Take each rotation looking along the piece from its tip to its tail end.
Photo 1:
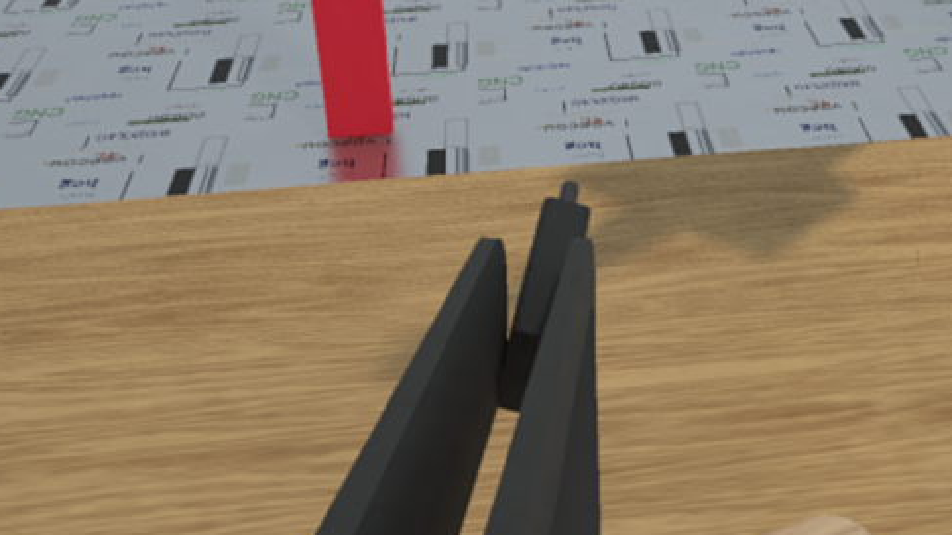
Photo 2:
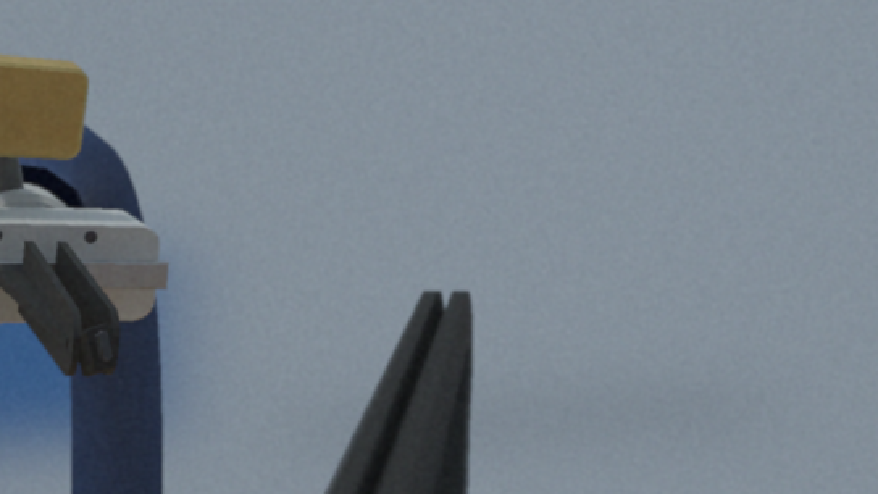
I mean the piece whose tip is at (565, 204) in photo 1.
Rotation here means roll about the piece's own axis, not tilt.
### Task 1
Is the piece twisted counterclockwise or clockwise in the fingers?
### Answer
counterclockwise
